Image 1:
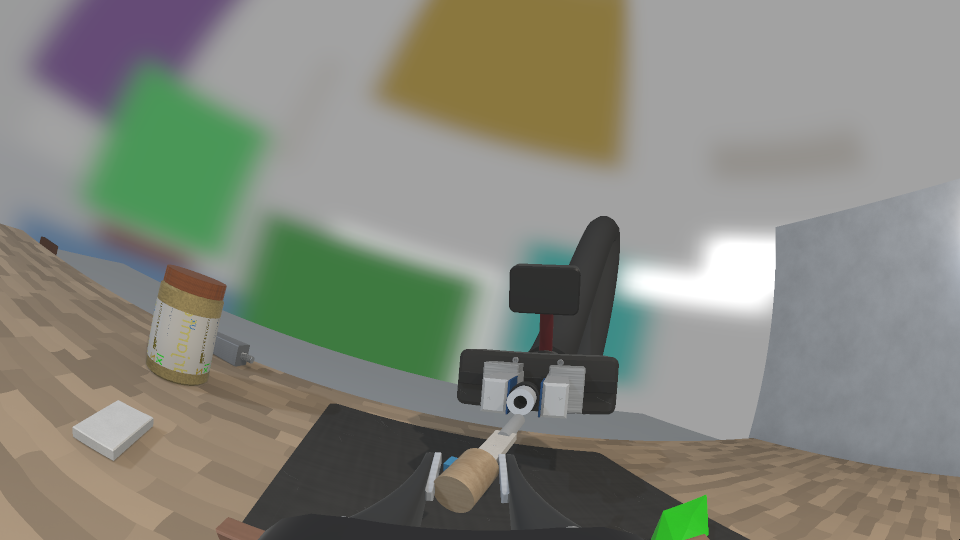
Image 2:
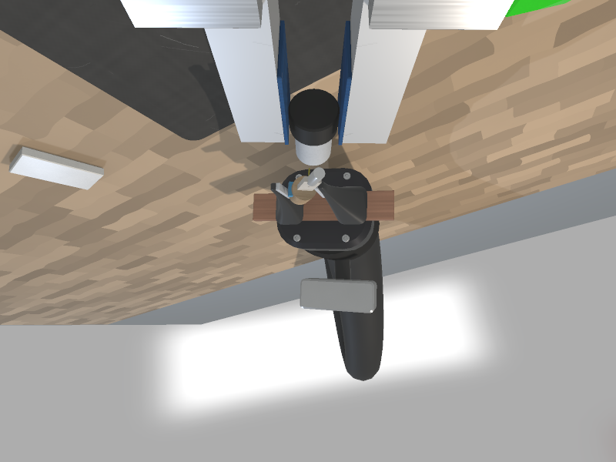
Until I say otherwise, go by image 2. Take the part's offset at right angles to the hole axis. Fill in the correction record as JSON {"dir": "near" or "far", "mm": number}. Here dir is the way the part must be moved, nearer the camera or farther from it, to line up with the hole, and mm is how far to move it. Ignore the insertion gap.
{"dir": "near", "mm": 3.3}

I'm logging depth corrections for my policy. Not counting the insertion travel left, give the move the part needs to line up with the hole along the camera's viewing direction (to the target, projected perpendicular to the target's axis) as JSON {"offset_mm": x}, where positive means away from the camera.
{"offset_mm": -3.3}

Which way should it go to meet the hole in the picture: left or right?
Left

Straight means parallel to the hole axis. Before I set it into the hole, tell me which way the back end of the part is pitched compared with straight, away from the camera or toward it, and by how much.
Away from the camera by 15°

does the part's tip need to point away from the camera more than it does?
yes

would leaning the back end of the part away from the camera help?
no

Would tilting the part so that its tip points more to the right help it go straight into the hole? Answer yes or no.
no

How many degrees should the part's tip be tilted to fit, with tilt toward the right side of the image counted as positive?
-11°
